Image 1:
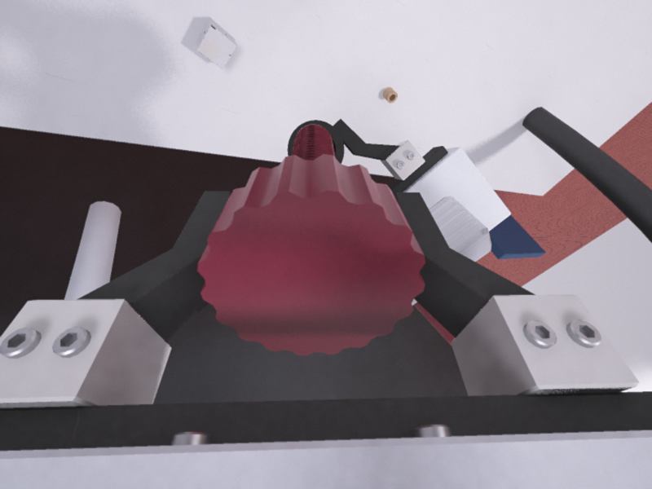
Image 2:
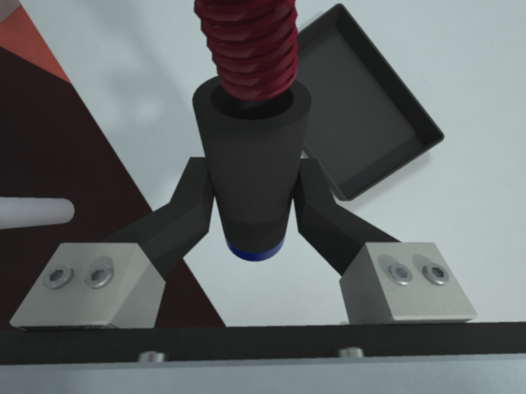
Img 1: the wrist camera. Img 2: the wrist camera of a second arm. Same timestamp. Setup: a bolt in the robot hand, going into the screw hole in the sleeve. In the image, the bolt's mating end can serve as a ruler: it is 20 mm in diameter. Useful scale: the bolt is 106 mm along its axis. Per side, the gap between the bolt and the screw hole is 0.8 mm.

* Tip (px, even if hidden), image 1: [313, 143]
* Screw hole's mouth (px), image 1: [315, 150]
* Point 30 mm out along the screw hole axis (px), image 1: [313, 152]
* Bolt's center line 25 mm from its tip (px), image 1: [313, 160]
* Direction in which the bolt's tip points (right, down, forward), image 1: [-0.04, -0.59, 0.81]
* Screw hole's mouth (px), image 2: [252, 96]
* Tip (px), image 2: [259, 74]
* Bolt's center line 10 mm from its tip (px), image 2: [251, 33]
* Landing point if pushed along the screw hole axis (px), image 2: [259, 89]
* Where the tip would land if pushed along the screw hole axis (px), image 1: [313, 143]
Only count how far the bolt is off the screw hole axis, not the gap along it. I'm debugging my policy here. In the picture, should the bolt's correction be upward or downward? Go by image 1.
Downward
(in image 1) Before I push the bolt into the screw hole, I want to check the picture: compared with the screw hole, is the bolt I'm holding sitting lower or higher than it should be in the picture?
higher
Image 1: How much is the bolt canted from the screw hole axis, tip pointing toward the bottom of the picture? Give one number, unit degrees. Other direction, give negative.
-17
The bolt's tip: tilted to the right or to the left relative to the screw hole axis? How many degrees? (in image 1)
2° left
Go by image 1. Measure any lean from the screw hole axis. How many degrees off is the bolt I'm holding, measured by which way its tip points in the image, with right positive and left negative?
-2°
